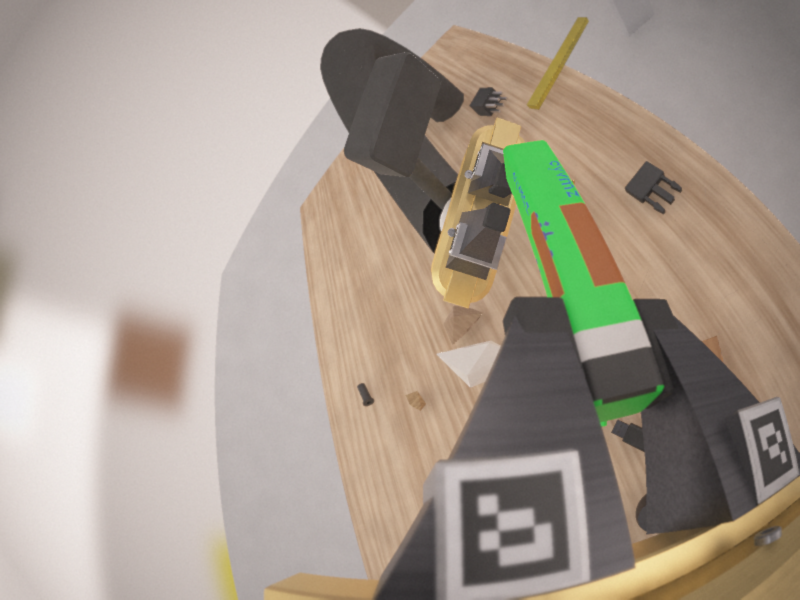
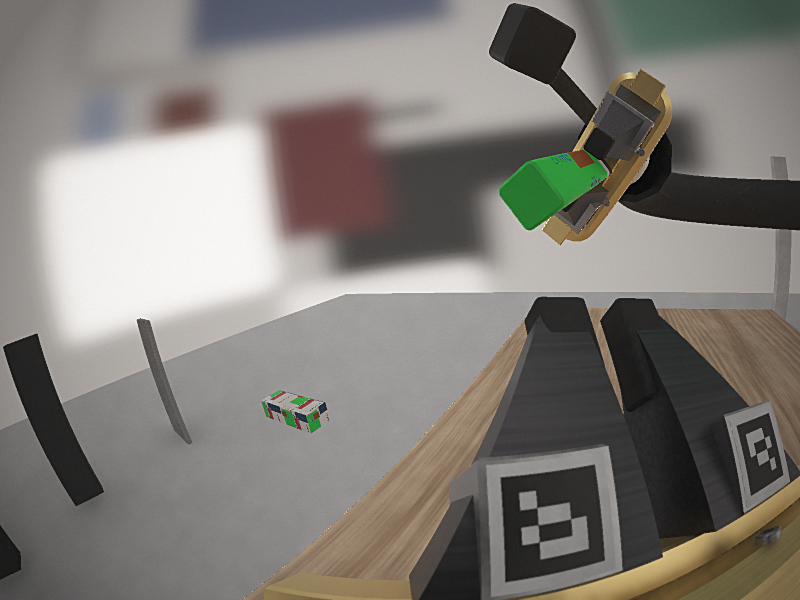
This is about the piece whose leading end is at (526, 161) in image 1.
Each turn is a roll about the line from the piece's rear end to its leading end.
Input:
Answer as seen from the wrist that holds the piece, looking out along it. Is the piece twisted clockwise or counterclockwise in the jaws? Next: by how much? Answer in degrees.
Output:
counterclockwise, 17 deg
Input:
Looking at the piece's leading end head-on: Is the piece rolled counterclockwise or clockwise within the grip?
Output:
clockwise
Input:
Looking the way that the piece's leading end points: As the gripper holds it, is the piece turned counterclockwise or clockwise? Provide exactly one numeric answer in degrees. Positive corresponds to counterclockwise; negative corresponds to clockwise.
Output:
17
